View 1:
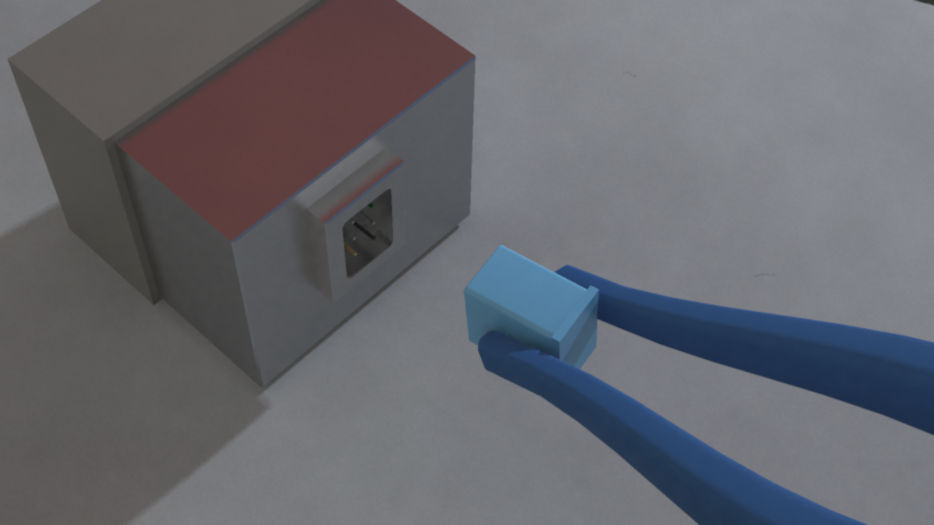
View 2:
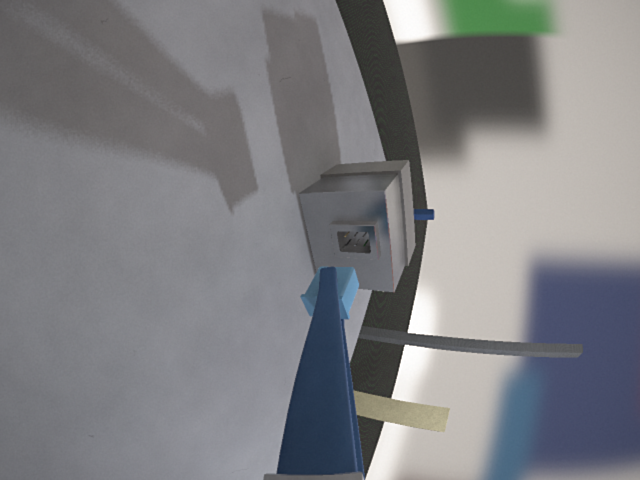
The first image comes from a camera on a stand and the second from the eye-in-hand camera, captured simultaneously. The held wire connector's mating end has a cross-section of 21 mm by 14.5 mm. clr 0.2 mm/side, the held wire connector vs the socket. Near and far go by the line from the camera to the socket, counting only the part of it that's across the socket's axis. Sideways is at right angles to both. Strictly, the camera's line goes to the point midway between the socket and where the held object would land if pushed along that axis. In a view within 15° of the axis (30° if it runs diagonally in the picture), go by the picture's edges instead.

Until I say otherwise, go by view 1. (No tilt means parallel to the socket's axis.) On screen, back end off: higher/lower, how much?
Higher, 9.1°
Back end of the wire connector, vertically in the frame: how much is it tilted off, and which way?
9.1°, up
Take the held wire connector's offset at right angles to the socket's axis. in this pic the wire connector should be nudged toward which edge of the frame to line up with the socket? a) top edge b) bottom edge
b
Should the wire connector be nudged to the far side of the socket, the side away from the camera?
No
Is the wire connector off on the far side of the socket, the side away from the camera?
Yes
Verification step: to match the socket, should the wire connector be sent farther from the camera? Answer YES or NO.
NO
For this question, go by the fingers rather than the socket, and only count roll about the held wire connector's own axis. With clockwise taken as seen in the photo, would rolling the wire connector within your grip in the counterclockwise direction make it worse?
Yes
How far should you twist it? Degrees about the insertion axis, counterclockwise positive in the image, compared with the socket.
-3.0
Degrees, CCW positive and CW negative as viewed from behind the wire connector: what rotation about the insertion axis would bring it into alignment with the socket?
-3.0°
